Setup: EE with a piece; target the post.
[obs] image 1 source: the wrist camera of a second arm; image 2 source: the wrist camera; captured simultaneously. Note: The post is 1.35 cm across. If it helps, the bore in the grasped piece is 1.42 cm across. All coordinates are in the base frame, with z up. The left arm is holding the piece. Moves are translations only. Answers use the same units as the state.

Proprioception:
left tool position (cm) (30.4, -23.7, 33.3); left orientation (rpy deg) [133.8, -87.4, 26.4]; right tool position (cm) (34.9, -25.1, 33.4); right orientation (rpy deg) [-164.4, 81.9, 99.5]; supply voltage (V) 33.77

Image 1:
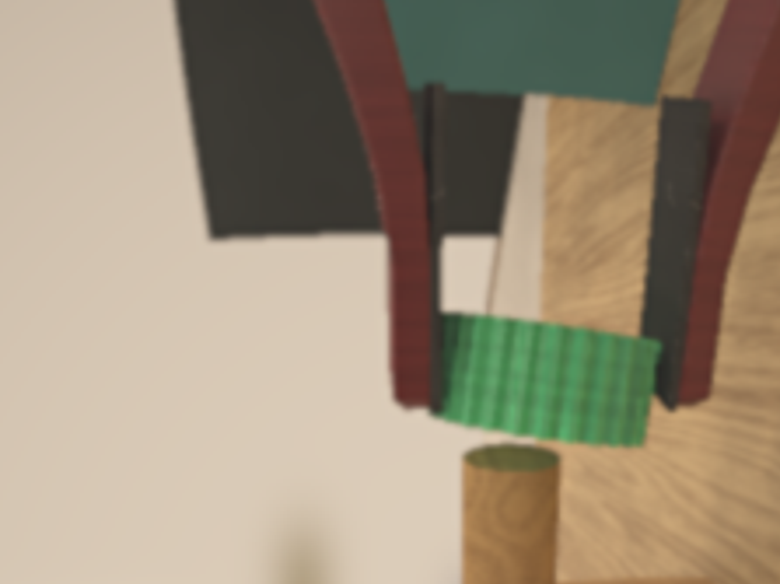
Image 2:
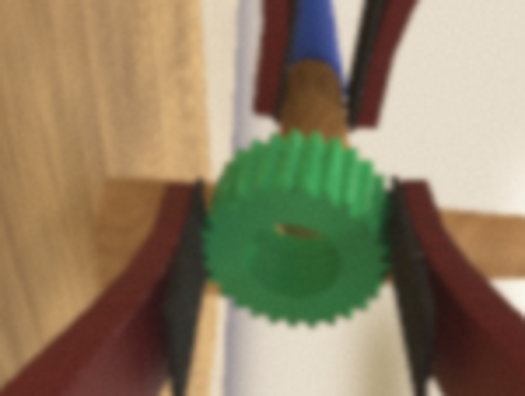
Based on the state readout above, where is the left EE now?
(30.4, -23.7, 33.3)

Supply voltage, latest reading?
33.77 V
